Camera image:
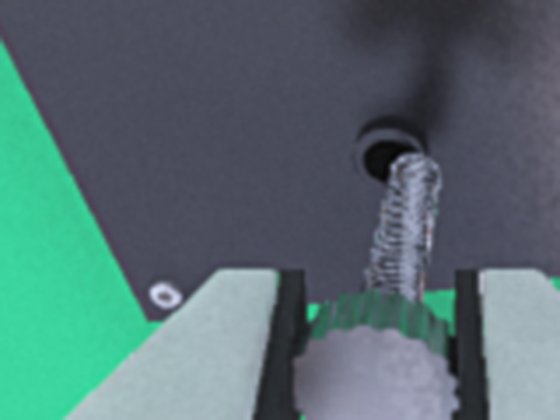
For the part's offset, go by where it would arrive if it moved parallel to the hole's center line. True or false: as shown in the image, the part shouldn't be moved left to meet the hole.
False

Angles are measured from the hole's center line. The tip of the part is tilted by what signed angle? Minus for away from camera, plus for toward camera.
-5°

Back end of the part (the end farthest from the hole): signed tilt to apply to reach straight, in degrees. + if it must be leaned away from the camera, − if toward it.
5°
